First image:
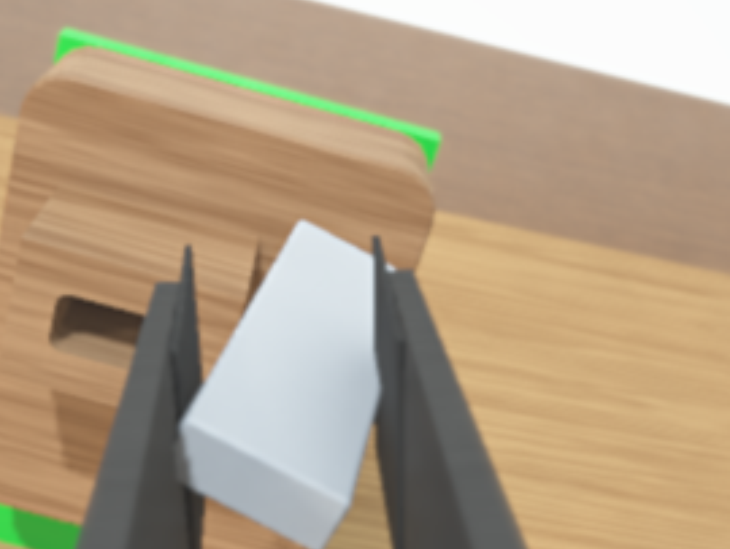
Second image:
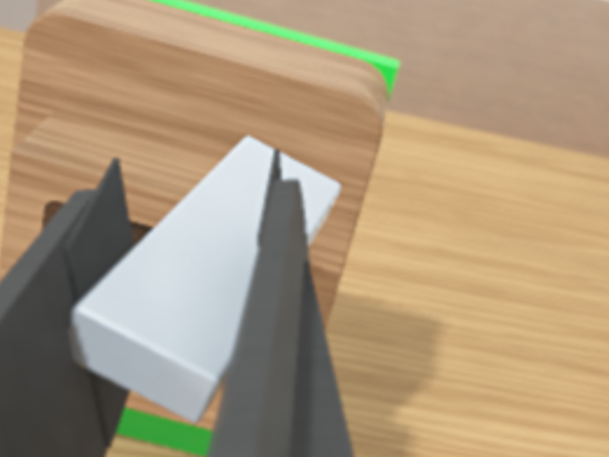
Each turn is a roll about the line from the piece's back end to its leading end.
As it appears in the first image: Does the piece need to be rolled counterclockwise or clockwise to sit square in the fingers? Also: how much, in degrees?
Counterclockwise, 28 degrees

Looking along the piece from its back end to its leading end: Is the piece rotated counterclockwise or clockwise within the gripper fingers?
Clockwise

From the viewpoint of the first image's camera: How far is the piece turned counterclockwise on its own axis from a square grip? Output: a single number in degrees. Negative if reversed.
-28

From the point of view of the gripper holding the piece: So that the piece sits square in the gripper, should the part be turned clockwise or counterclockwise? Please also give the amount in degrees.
Counterclockwise, 28 degrees
